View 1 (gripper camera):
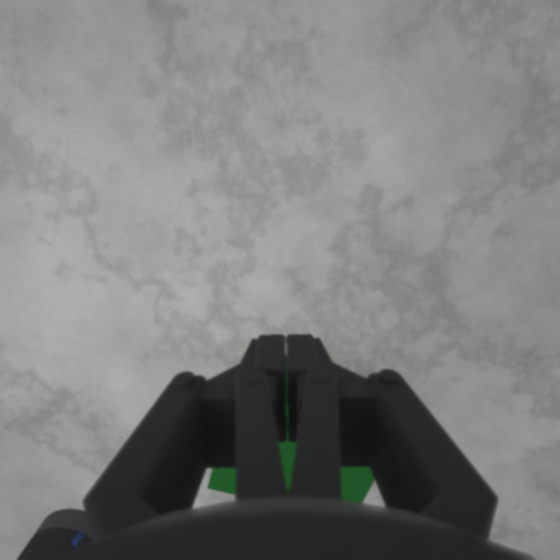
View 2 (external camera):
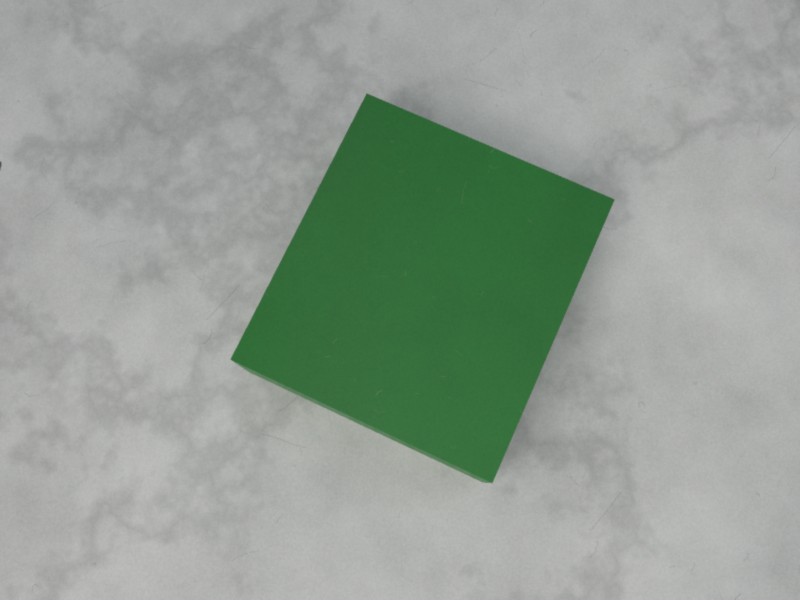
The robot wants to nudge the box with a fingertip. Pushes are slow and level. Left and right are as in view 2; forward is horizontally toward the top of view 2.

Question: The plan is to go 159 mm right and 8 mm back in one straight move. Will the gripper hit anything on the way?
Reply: No
